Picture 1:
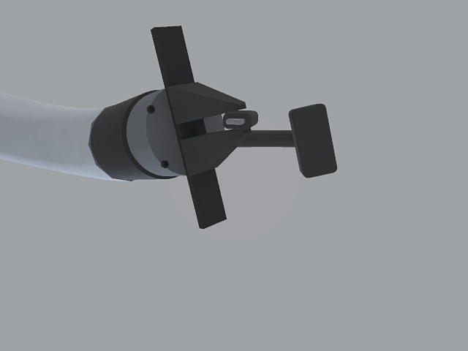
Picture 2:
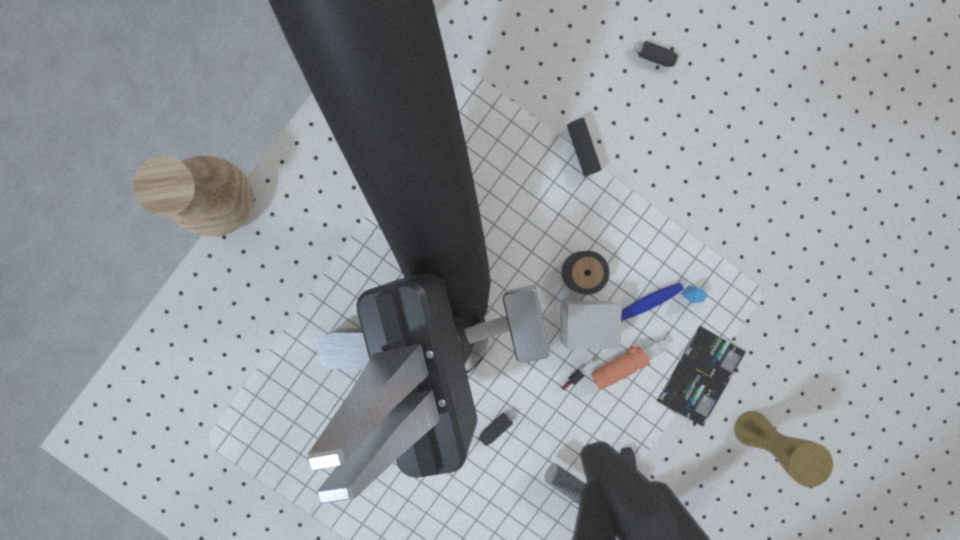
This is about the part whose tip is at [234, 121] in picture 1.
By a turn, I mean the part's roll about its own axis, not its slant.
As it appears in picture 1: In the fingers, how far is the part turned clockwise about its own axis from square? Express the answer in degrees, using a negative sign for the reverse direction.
14
